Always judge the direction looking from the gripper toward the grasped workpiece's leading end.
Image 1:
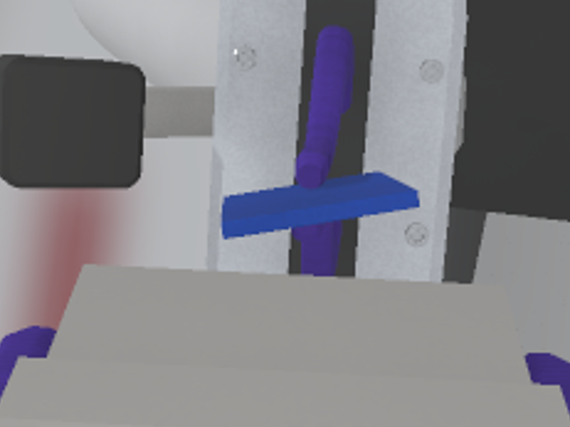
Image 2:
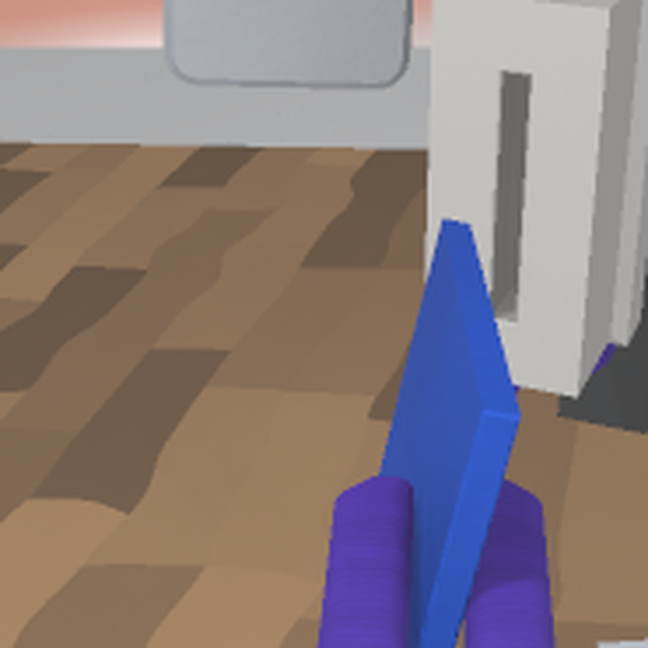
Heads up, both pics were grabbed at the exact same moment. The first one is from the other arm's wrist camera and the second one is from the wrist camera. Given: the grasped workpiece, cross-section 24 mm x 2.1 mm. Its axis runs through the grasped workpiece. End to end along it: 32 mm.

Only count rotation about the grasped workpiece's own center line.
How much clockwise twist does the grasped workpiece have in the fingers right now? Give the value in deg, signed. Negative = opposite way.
+13
